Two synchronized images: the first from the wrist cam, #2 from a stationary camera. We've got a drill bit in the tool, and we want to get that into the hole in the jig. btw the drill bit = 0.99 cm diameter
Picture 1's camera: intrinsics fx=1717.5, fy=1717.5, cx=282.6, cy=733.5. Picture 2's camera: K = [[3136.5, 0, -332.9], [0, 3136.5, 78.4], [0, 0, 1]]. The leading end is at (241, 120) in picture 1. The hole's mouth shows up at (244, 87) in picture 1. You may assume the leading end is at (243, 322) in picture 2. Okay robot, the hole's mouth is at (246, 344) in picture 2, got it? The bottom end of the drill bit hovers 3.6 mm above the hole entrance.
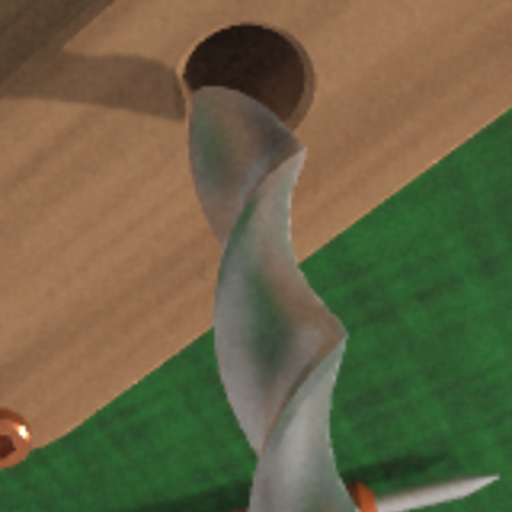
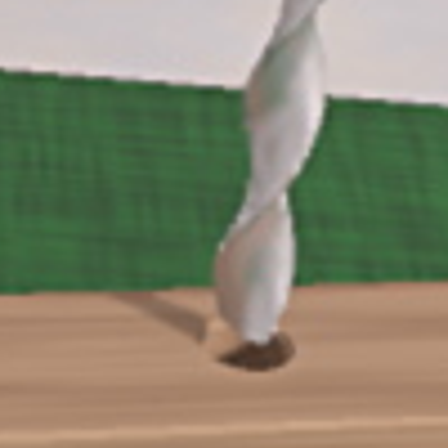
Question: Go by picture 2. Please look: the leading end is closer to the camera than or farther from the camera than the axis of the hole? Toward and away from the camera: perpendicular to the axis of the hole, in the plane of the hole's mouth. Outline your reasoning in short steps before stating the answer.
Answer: Picture 2: leading end at (243, 322), hole at (246, 344)
Picture 1: leading end at (241, 120), hole at (244, 87)
Let g be the gap along the axis, d the offset away from picture 2's camera, and s the offset to the right in picture 2
s ≈ -0.8 mm
In picture 2 it looks 2.6 mm out along the axis: 0.85 g + 0.53 d = 2.6
In picture 1 it looks 2.6 mm out along the axis: 0.52 g - 0.84 d - 0.13 s = 2.6
Solving: g = 3.5 mm, d = -0.8 mm
=> Closer

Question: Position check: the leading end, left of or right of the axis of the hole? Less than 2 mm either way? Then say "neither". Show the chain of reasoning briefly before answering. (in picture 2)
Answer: Leading end at (243, 322), hole at (246, 344)
Gap along the axis ≈ 3.6 mm
Pushed straight in, it lands at (239, 346)
Its miss has a component of 6.7 px left
Scale that way ≈ 7.96 px/mm
Offset = 6.7 / 7.96 = 0.8 mm
=> neither

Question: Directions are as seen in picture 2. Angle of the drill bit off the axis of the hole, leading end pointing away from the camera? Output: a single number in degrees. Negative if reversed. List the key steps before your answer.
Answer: If it were straight, the drill bit would be seen about 58° from end-on
It's seen about 60° from end-on
Its back end leans 60 - 58 = 2° farther from the camera, so its leading end points closer to the camera
=> -2

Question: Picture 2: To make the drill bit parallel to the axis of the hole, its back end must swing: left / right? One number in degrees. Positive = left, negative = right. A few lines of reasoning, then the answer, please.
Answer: Leading end at (243, 322)
30 mm back along its center line: (280, 115)
If it were straight, that would be at (277, 117)
The difference has a component of 2.7 px right
At about 8.29 px/mm, that's 2.7 / 8.29 = 0.3 mm
Its back end leans asin(0.3 / 30) = 1° that way, so its leading end points left
=> 1
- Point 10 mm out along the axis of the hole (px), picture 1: (255, 153)
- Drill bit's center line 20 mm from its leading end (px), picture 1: (266, 257)
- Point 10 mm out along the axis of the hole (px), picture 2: (257, 278)
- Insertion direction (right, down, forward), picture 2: [-0.05, 0.88, 0.48]
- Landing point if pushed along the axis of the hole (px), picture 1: (237, 97)
